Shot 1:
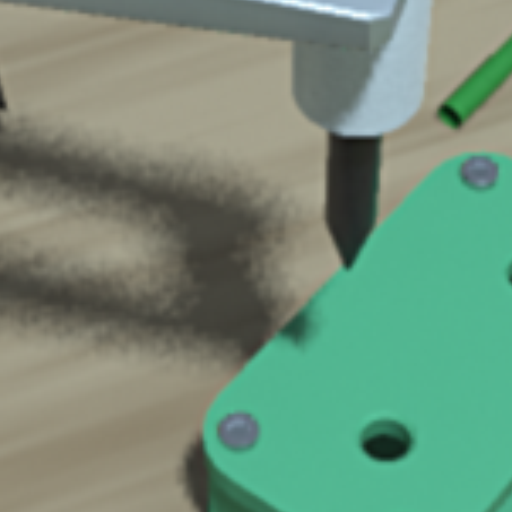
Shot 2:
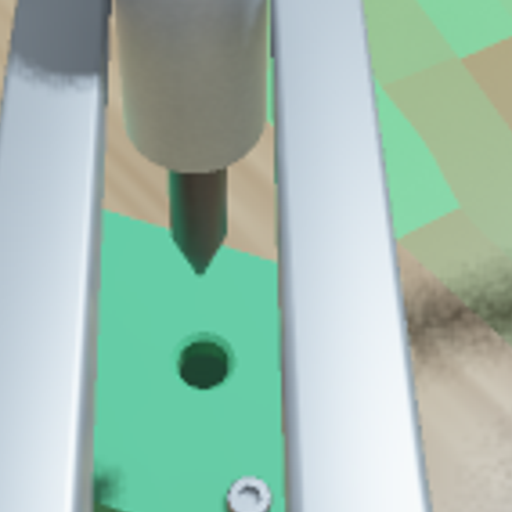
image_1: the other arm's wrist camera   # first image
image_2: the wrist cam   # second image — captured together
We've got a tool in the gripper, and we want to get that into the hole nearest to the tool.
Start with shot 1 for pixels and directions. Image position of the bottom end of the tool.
(347, 267)
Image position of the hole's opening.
(385, 436)
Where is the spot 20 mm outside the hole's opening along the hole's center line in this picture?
(394, 336)
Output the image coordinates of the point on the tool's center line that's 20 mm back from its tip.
(354, 142)
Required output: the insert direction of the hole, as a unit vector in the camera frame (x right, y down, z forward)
[-0.04, 0.55, 0.83]
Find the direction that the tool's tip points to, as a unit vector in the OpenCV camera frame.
[-0.04, 0.55, 0.83]
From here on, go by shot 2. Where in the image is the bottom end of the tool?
(200, 273)
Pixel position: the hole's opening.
(203, 361)
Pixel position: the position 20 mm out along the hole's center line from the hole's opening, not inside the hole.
(200, 274)
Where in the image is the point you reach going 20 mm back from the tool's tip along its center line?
(196, 162)
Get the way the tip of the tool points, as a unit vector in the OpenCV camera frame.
[0.01, 0.68, 0.74]
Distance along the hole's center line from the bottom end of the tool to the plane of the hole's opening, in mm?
30.3 mm
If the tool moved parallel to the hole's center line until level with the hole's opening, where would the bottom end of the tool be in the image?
(204, 408)
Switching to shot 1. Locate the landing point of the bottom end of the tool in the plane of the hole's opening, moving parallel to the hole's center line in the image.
(339, 425)
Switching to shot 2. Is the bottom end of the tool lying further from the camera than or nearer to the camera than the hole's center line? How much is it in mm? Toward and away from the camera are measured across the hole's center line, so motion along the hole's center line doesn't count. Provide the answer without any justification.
5.7 mm nearer
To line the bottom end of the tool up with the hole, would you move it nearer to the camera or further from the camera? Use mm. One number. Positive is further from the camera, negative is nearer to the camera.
+5.7
